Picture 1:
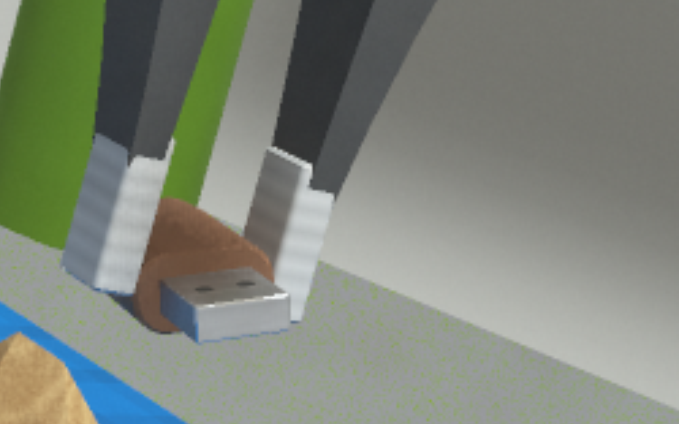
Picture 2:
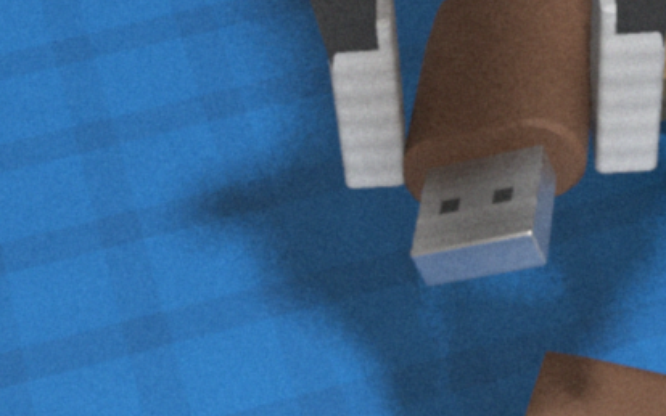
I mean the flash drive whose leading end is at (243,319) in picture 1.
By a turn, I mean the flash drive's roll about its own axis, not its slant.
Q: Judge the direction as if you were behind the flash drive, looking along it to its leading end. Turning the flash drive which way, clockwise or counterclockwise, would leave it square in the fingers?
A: Counterclockwise

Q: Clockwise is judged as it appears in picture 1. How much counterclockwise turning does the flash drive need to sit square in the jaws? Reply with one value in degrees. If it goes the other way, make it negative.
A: -18

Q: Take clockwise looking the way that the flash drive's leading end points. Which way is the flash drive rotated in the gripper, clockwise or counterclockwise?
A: Clockwise

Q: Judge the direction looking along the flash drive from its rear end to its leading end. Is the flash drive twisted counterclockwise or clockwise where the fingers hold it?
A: Clockwise
